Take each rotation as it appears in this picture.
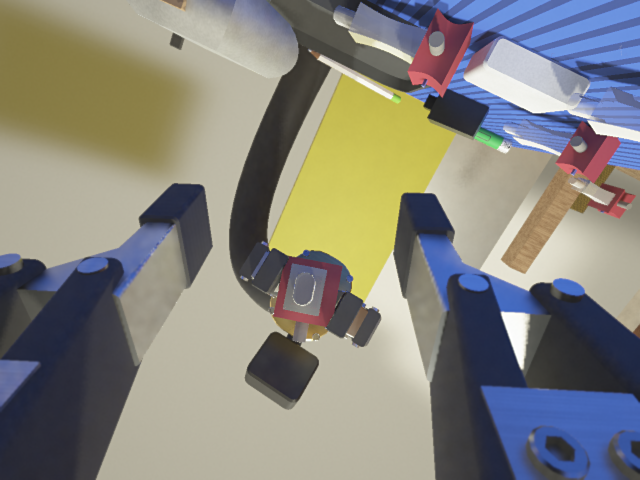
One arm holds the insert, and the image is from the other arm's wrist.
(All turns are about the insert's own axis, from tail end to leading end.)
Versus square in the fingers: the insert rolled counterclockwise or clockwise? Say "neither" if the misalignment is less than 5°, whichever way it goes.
Counterclockwise
